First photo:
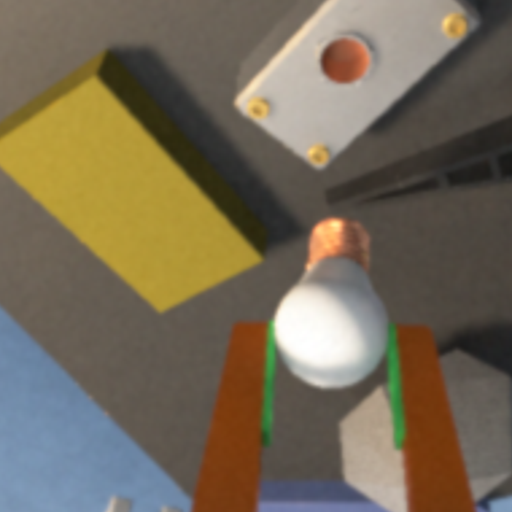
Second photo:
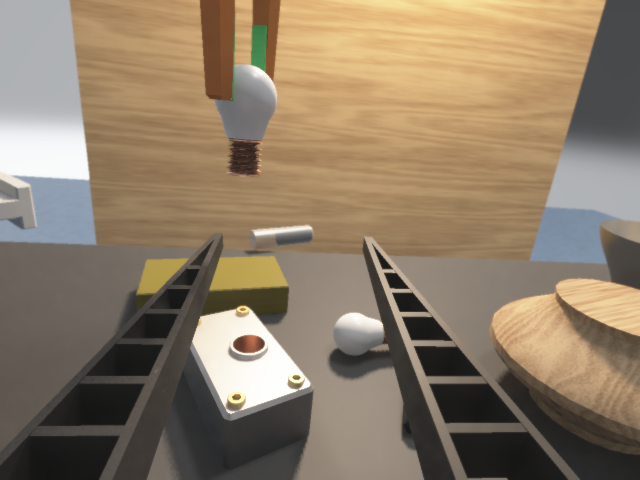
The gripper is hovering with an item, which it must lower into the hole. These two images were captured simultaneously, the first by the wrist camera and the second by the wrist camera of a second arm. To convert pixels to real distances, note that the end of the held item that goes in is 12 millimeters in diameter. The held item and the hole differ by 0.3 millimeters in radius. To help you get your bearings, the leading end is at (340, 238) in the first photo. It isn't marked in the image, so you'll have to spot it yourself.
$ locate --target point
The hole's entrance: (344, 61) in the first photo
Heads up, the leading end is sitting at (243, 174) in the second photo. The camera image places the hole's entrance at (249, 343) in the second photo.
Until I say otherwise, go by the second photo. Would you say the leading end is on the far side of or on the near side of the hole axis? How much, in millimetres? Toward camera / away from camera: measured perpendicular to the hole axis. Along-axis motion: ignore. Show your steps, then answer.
The second photo: leading end at (243, 174), hole at (249, 343)
The first photo: leading end at (340, 238), hole at (344, 61)
Let g be the gap along the axis, d the offset away from the second photo's camera, and s the offset to the right in the second photo
s ≈ -3.8 mm
In the second photo it looks 56.4 mm out along the axis: 0.82 g + 0.57 d + 0.01 s = 56.4
In the first photo it looks -2.2 mm across the axis (right is positive): -0.93 d - 0.38 s = -2.2
Solving: g = 66.1 mm, d = 3.9 mm
Answer: 3.9 mm to the far side

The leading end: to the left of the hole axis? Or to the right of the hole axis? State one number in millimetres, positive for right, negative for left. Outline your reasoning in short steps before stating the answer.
Leading end at (243, 174), hole at (249, 343)
Gap along the axis ≈ 66.0 mm
Pushed straight in, it lands at (239, 338)
Its miss has a component of 9.7 px left
Scale that way ≈ 2.56 px/mm
Offset = 9.7 / 2.56 = 3.8 mm
Answer: -3.8

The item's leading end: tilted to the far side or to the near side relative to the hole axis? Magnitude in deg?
5° to the near side
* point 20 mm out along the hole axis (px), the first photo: (345, 100)
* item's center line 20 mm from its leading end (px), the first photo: (333, 310)
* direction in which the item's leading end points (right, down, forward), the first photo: [0.08, -0.70, 0.71]
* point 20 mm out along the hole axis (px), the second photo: (250, 298)
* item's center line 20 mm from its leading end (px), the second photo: (245, 114)
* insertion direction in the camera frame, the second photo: [-0.09, 0.94, 0.33]
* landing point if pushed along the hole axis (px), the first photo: (336, 79)
